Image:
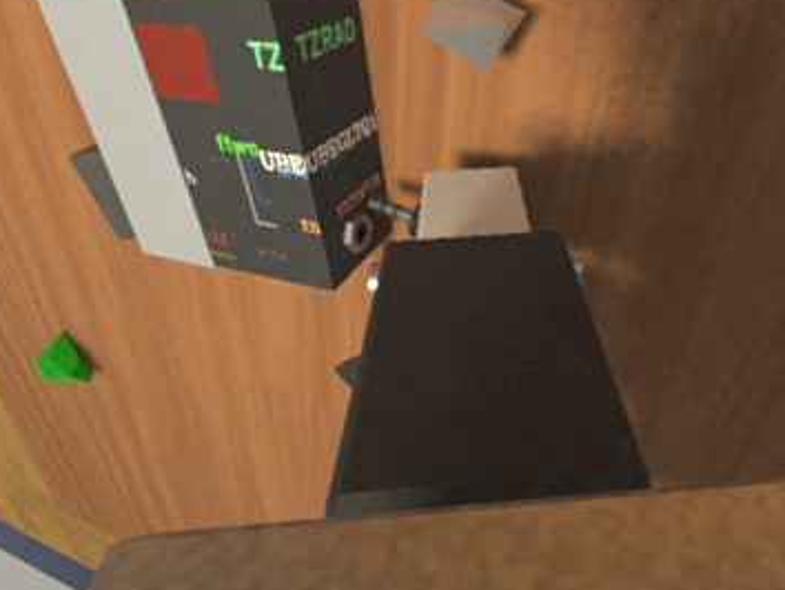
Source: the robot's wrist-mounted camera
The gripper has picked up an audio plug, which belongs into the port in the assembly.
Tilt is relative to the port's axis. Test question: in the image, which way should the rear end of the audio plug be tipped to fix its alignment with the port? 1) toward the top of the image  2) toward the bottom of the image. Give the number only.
1
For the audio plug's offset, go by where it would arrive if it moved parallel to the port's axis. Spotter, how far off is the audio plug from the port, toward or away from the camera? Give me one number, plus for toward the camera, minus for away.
+2.4 mm
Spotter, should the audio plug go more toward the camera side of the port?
No
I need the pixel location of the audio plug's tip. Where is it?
(371, 201)
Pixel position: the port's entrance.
(361, 233)
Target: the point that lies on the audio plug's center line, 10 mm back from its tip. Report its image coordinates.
(405, 214)
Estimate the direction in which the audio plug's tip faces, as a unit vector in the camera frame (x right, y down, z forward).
[-0.89, -0.32, 0.33]
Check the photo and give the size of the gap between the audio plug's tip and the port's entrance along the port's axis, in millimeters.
2.5 mm
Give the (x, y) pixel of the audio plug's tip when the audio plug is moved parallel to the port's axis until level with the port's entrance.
(362, 199)
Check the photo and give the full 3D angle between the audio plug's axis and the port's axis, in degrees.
10°
